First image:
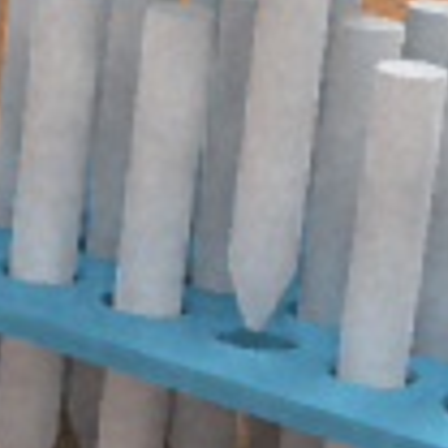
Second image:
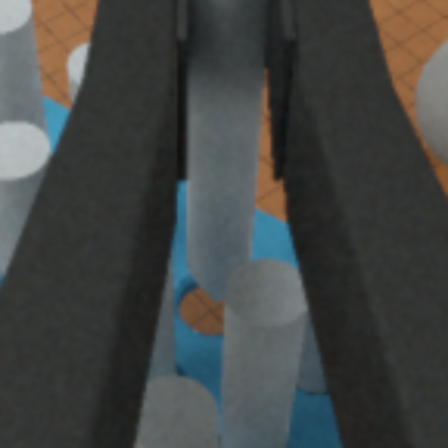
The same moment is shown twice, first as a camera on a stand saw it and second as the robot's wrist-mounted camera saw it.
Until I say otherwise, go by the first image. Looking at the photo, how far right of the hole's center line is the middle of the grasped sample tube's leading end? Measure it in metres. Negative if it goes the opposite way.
-0.0006
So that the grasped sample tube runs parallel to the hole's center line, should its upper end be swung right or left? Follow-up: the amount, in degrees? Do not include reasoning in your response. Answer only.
0°
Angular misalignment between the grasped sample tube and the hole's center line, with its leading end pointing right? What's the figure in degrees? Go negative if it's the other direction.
0
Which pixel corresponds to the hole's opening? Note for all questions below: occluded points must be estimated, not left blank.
(257, 336)
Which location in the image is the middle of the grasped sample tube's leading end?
(254, 326)
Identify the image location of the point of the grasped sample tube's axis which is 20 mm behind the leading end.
(270, 196)
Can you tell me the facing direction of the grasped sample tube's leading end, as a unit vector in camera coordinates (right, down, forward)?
[-0.08, 0.93, 0.35]
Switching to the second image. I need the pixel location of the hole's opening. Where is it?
(214, 301)
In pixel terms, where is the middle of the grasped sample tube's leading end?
(217, 295)
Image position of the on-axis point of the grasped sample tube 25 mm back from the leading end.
(221, 202)
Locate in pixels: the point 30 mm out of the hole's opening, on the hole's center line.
(217, 190)
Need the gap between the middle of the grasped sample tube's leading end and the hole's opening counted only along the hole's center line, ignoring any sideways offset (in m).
0.0016
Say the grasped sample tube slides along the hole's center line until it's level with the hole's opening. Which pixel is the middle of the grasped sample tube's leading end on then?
(217, 300)
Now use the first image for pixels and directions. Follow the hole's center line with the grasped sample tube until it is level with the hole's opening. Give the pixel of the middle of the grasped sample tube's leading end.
(253, 336)
